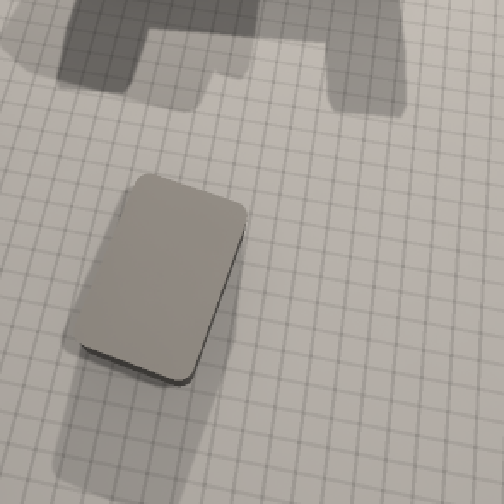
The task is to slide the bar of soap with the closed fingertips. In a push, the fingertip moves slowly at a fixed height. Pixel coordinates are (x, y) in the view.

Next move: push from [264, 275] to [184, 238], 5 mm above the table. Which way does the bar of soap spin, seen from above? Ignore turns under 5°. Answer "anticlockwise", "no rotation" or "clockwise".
anticlockwise
